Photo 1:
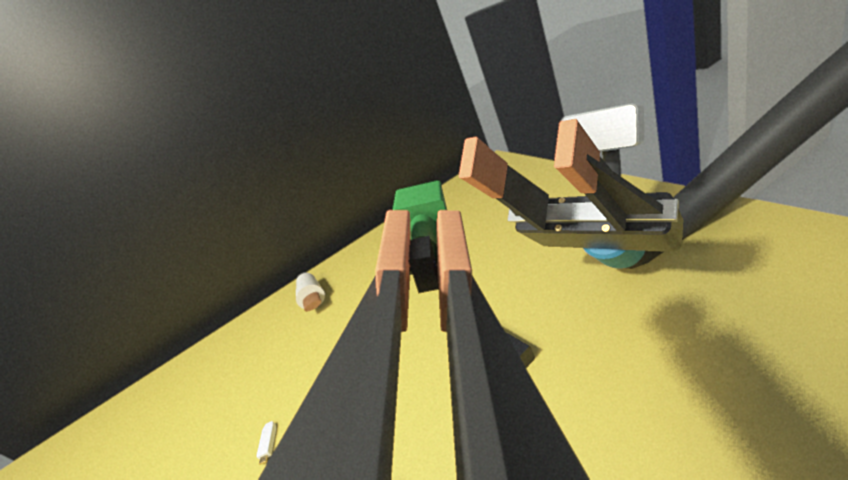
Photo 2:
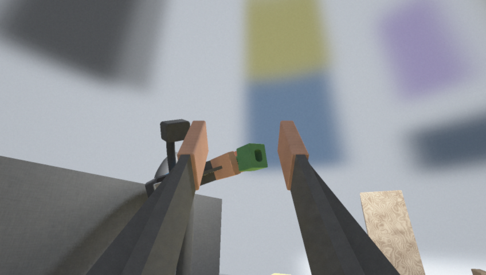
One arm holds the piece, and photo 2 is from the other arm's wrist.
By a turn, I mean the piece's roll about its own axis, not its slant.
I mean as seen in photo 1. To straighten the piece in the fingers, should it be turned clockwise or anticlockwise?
clockwise
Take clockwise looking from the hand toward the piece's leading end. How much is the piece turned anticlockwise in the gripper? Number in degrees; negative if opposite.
14
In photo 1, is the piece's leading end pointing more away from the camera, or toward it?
away
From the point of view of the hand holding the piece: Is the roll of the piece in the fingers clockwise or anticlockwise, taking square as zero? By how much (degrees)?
anticlockwise, 14°
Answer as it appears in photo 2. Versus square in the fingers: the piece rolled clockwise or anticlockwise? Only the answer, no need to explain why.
clockwise
